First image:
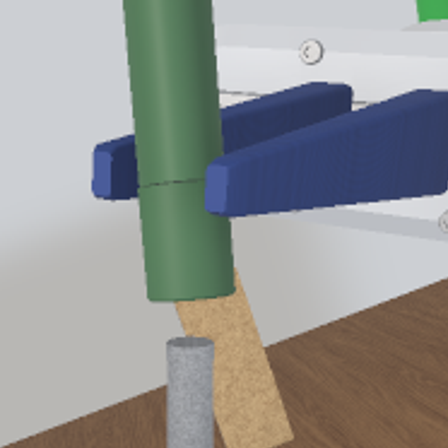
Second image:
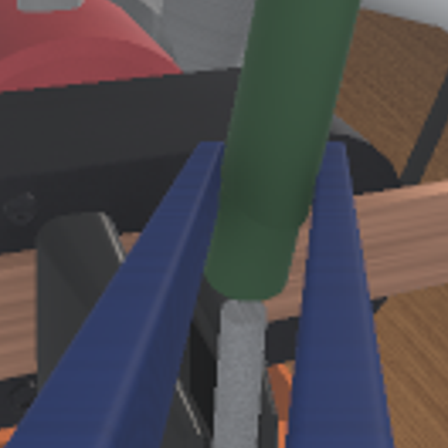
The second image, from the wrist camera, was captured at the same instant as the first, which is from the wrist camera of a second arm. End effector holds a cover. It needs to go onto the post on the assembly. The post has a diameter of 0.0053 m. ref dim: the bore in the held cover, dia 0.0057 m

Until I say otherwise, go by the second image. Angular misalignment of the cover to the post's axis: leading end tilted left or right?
left
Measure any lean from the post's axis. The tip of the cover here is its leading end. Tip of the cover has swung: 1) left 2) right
1
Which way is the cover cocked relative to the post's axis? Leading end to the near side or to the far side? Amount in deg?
4 degrees to the far side
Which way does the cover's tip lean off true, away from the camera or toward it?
Away
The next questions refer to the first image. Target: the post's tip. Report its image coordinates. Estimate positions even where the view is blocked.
[190, 342]
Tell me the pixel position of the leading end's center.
[191, 297]
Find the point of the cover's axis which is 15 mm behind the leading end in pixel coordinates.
[180, 158]
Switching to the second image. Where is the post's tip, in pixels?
[244, 311]
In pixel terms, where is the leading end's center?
[245, 274]
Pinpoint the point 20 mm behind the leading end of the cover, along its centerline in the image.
[278, 128]
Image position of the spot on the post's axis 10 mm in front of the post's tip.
[249, 236]
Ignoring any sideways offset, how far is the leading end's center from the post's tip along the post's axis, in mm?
5.0 mm
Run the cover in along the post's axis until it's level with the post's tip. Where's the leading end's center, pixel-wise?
[242, 311]
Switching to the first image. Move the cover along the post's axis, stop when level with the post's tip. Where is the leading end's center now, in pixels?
[191, 341]
